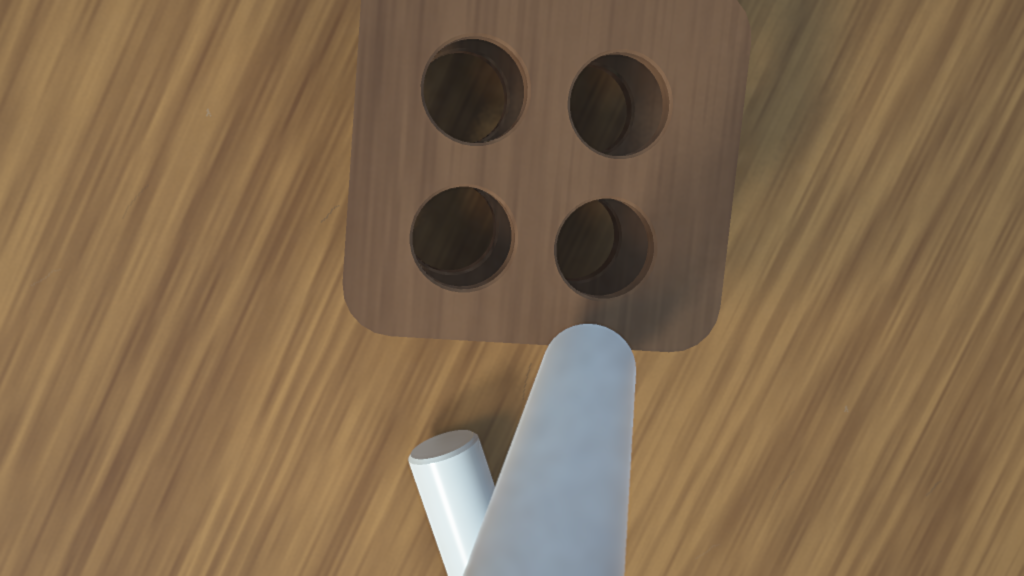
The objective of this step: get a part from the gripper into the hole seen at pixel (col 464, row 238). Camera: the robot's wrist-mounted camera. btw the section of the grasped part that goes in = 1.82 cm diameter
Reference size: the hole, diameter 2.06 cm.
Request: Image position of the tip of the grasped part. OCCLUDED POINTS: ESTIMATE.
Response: (589, 367)
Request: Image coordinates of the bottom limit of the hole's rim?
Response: (464, 289)
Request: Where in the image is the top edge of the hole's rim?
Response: (463, 186)
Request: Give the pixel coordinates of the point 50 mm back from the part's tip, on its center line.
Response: (566, 474)
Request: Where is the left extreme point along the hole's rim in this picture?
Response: (412, 239)
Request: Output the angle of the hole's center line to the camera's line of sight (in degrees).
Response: 8°
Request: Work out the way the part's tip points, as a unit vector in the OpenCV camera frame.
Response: [0.14, -0.23, 0.96]
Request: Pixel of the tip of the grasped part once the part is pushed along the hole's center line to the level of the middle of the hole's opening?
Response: (577, 355)
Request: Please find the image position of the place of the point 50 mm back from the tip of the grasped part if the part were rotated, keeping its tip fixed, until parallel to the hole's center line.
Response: (669, 443)
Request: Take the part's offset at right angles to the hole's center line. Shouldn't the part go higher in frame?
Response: Yes
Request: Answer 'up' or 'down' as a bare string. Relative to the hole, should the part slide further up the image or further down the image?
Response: up
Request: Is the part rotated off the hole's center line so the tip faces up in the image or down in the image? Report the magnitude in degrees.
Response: up, 5°
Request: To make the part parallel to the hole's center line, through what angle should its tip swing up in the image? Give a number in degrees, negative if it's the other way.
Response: -5
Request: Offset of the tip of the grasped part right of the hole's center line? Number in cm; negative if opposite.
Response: 2.33
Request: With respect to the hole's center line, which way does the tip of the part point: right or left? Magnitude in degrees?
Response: right, 17°
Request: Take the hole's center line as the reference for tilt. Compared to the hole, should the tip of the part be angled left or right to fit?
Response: Left.
